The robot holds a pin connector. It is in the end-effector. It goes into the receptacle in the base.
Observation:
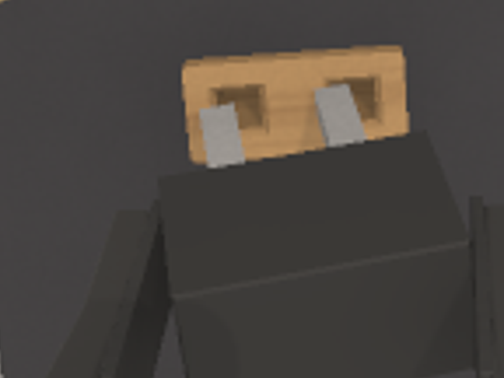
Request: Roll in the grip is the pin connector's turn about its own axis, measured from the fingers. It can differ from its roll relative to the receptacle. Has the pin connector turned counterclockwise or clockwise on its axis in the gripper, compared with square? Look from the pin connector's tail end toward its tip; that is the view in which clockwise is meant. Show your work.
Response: Across its tip, its midline runs from [201, 124] to [349, 98]
Square in the fingers, that would run from [200, 119] to [350, 103]
So it's rolled about 4° counterclockwise
So: Counterclockwise
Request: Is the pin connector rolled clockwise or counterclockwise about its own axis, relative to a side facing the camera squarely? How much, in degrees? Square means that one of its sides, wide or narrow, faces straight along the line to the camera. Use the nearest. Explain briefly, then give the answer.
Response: Across its tip, its midline runs from [201, 124] to [349, 98]
Square to the camera, that would run from [202, 130] to [348, 93]
So it's rolled about 5° clockwise
So: 5° clockwise
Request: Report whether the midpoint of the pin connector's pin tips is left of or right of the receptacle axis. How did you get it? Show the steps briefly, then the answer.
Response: Tip at [276, 111], receptacle at [296, 107]
Gap along the axis ≈ 1.3 mm
Pushed straight in, it lands at [276, 106]
Its miss has a component of 20.2 px left
Scale that way ≈ 9.59 px/mm
Offset = 20.2 / 9.59 = 2.1 mm
So: Left
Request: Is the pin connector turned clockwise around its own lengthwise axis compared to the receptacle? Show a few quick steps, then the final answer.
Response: Across its tip, its midline runs from [201, 124] to [349, 98]
Matched to the receptacle, that would run from [200, 121] to [350, 102]
So it's rolled about 3° counterclockwise
So: No
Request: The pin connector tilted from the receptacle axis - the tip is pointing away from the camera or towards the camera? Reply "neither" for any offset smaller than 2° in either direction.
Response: Towards
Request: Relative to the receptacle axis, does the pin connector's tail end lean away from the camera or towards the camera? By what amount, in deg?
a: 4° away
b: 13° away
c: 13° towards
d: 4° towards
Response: a
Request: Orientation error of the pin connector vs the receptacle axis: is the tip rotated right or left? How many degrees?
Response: 8° left
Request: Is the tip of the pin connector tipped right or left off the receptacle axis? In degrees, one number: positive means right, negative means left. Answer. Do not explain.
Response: -8
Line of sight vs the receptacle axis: 24°
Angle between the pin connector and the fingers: 12°
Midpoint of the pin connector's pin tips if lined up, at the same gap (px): [296, 112]
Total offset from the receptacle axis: 2.1 mm
